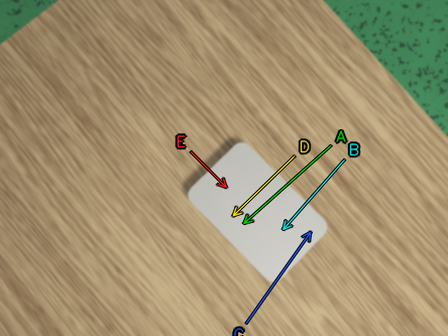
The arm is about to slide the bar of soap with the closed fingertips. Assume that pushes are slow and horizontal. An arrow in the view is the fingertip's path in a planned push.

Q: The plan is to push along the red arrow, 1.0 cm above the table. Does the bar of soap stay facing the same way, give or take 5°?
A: Yes.
